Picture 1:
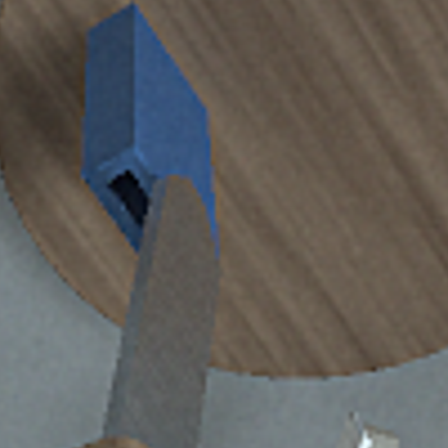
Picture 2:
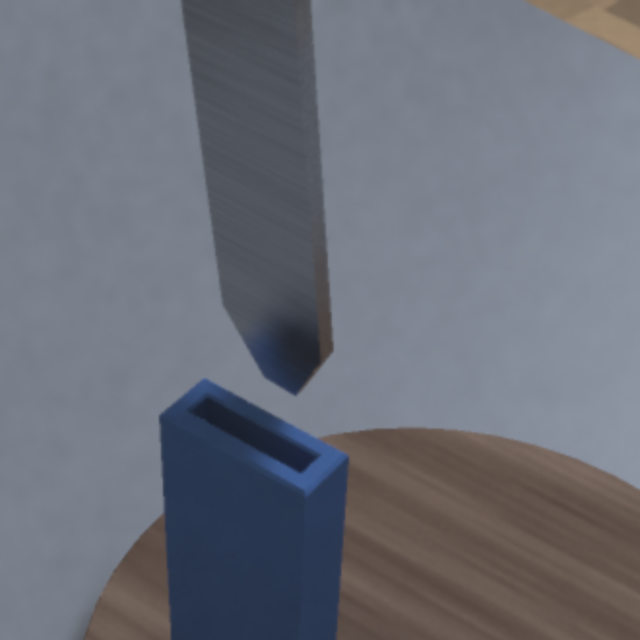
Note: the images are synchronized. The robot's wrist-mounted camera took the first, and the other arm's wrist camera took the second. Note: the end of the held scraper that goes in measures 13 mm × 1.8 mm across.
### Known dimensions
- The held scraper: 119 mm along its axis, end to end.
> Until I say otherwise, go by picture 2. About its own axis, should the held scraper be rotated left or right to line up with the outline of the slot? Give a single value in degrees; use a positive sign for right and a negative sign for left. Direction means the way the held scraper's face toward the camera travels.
5

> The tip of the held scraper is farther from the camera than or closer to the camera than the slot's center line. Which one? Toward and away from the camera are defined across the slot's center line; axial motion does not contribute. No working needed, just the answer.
farther

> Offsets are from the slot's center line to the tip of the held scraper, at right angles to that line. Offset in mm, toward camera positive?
-6 mm

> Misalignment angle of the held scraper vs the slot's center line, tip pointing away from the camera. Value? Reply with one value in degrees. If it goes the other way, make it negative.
3

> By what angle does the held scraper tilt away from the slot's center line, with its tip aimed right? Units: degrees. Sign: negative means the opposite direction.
5
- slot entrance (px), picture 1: (151, 223)
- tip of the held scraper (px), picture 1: (193, 193)
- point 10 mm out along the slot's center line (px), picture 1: (152, 264)
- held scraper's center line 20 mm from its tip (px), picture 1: (178, 280)
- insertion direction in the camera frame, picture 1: [0.05, -0.54, 0.84]
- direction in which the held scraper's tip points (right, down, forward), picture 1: [0.15, -0.56, 0.81]
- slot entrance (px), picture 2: (252, 432)
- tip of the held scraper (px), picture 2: (282, 384)
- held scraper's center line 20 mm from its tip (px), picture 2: (267, 232)
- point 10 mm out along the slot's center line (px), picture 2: (253, 356)
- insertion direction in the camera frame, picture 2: [0.01, 0.70, 0.71]
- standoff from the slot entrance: 1 mm
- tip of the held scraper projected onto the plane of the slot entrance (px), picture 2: (282, 393)
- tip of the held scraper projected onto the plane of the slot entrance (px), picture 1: (193, 188)

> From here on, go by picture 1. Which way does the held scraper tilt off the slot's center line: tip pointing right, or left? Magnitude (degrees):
6° right
